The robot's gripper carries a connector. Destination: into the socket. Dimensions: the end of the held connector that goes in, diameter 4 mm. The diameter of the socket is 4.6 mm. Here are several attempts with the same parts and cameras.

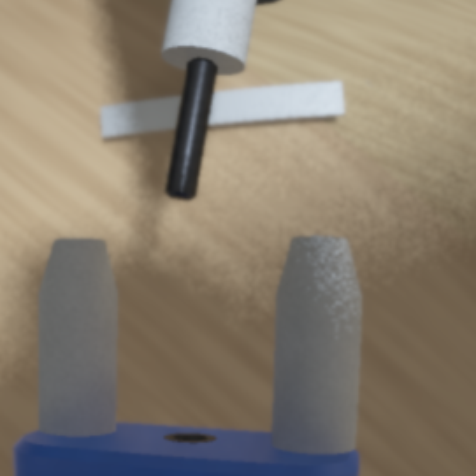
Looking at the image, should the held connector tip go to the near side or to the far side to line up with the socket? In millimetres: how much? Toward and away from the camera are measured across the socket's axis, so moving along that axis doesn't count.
far side, 4 mm
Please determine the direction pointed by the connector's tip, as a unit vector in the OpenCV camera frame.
[-0.17, 0.98, 0.13]

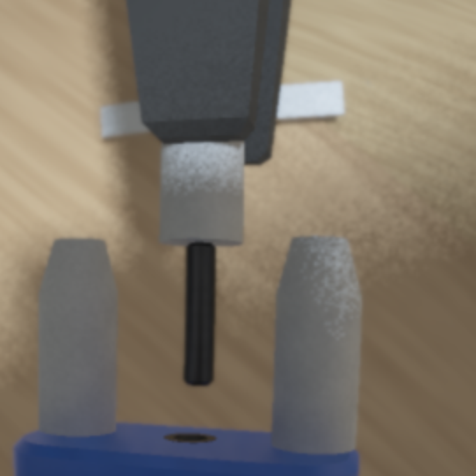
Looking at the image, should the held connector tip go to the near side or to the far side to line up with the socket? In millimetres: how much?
far side, 1 mm
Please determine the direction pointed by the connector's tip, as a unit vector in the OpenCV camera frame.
[-0.02, 1.00, 0.09]

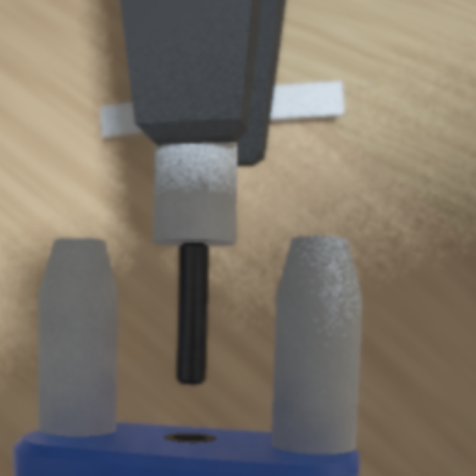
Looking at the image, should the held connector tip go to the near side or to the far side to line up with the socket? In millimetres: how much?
0 mm
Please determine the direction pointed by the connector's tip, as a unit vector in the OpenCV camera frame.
[-0.02, 1.00, 0.09]

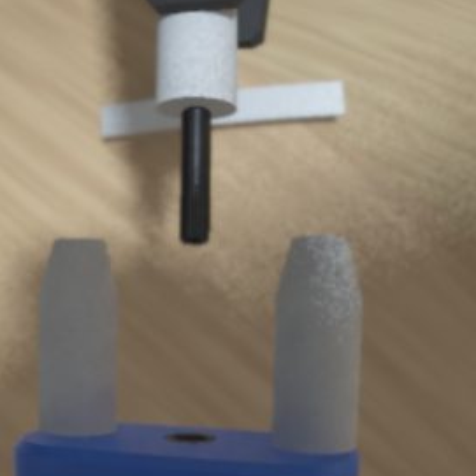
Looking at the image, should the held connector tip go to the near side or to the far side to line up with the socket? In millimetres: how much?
0 mm
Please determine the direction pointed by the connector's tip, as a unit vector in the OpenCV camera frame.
[-0.02, 1.00, 0.09]

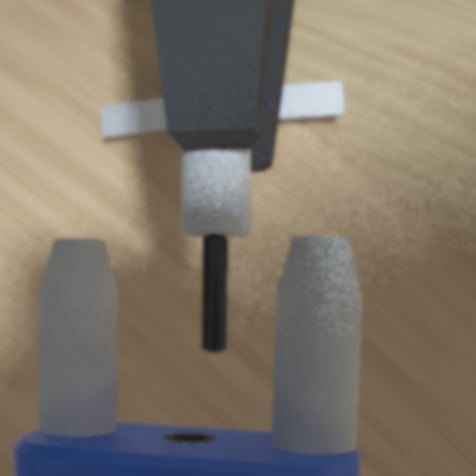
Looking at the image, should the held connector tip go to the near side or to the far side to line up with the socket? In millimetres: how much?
near side, 18 mm
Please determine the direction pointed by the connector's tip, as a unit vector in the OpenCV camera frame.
[-0.01, 0.99, 0.12]

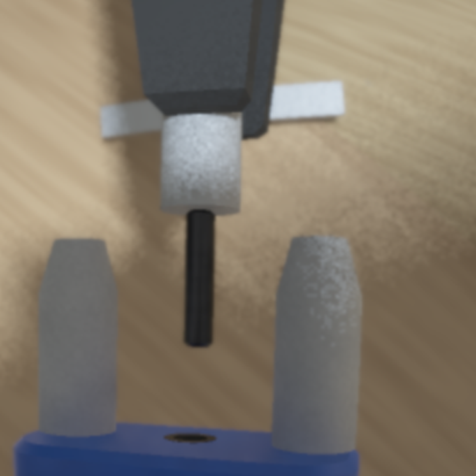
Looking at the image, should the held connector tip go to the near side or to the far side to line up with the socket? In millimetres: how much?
near side, 3 mm
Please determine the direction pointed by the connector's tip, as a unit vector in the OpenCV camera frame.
[-0.02, 1.00, 0.09]

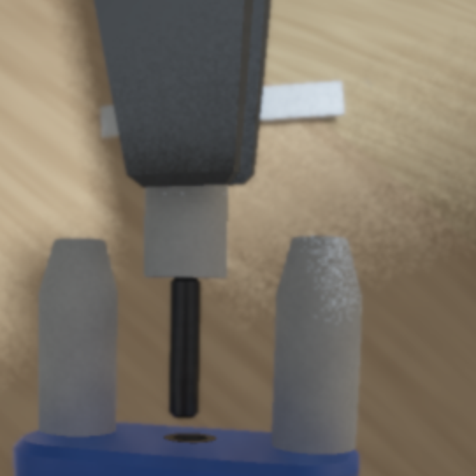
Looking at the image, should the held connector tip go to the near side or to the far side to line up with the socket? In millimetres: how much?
near side, 1 mm
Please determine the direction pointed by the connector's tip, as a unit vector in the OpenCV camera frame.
[-0.01, 0.99, 0.12]

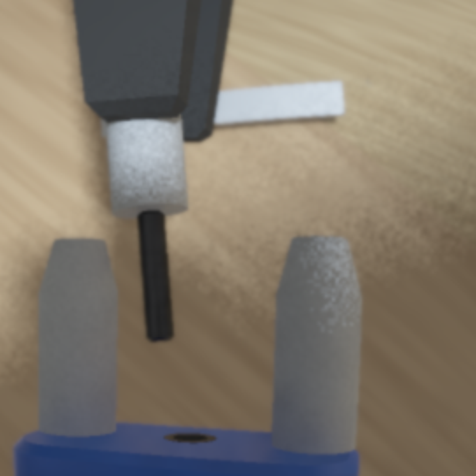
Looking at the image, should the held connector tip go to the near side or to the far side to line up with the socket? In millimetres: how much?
near side, 6 mm
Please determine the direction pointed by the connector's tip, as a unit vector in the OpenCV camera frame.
[0.08, 1.00, 0.06]
